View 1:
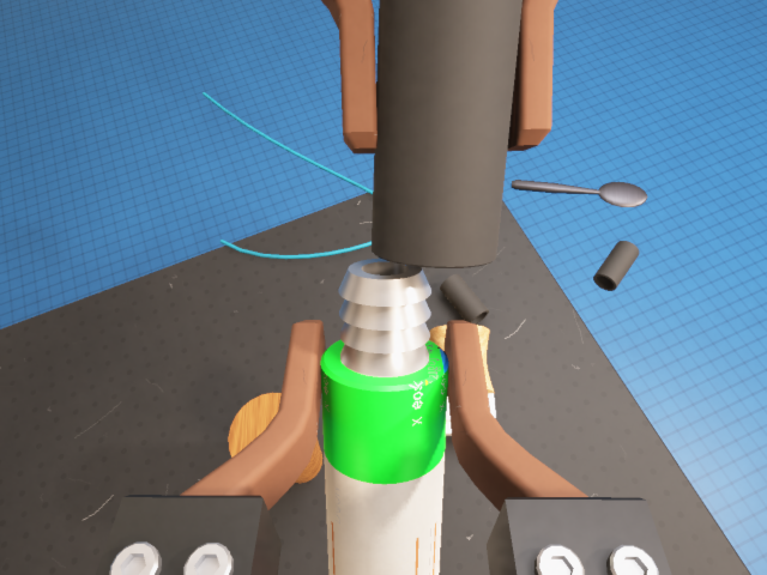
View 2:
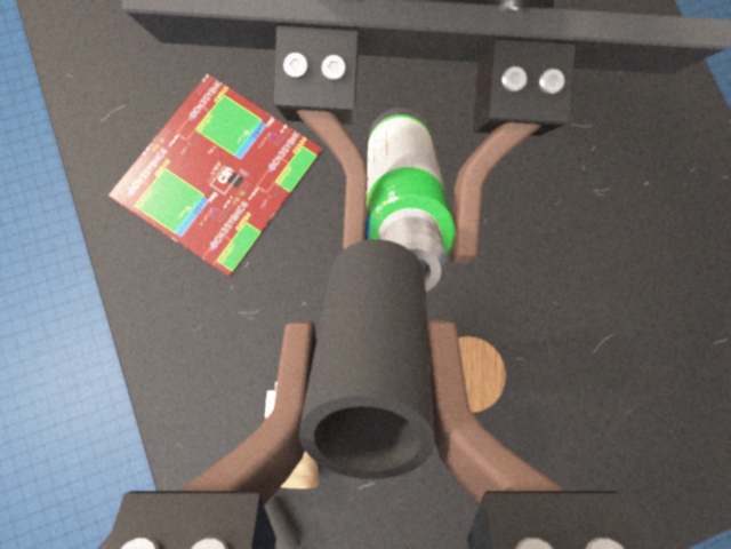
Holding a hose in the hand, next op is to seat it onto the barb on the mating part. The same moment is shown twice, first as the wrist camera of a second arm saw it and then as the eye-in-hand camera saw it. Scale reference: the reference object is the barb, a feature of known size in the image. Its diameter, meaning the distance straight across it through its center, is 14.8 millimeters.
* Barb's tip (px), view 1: (385,268)
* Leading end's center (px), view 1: (433,253)
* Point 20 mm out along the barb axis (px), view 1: (385,135)
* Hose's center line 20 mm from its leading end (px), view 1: (442,119)
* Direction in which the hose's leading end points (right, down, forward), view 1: [-0.04, 0.96, 0.28]
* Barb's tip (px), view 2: (413,272)
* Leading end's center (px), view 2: (377,278)
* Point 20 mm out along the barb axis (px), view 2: (419,334)
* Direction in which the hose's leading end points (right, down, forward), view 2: [0.06, -0.59, 0.80]
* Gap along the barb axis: 2.3 mm
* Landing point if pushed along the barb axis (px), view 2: (377,272)
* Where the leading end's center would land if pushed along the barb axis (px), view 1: (432,267)

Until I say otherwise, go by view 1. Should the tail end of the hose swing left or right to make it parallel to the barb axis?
Left

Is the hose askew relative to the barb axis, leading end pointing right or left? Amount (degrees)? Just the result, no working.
1.9 degrees left

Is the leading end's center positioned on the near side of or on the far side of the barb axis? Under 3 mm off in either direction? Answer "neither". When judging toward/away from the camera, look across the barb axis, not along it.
neither

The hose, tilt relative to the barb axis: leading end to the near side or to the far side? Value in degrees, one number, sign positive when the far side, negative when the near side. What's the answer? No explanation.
-3.0

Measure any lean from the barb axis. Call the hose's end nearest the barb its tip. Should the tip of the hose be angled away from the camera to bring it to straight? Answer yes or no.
yes

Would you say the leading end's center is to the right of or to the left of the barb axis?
Right

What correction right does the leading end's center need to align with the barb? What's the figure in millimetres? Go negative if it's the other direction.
-7.5
